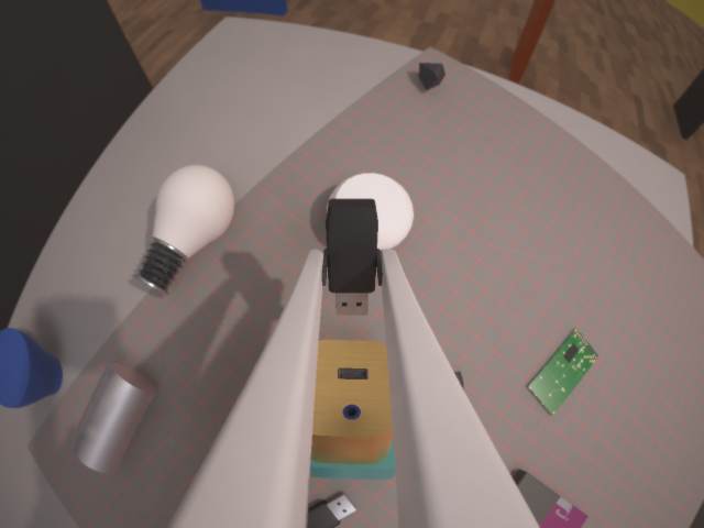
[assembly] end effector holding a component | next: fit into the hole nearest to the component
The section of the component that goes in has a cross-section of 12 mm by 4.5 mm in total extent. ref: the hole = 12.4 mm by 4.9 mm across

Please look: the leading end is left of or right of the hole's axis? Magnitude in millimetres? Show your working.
Leading end at (351, 311), hole at (352, 373)
Gap along the axis ≈ 37.3 mm
Pushed straight in, it lands at (350, 369)
Its miss has a component of 2.3 px left
Scale that way ≈ 2.2 px/mm
Offset = 2.3 / 2.2 = 1.0 mm
Final answer: Left, 1.0 mm

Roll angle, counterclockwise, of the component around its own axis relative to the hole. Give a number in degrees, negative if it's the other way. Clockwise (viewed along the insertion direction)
+2

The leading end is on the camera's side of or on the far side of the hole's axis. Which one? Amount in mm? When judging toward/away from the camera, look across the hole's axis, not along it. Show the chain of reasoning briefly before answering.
Leading end at (351, 311), hole at (352, 373)
Gap along the axis ≈ 37.3 mm
Pushed straight in, it lands at (350, 369)
Its miss has a component of 4.5 px away from the camera
Scale that way ≈ 1.75 px/mm
Offset = 4.5 / 1.75 = 2.6 mm
Final answer: Far side, 2.6 mm
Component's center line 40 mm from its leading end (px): (352, 218)
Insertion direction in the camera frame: [-0.01, 0.81, 0.59]
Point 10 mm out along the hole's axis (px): (353, 360)
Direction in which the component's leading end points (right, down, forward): [0.00, 0.82, 0.57]
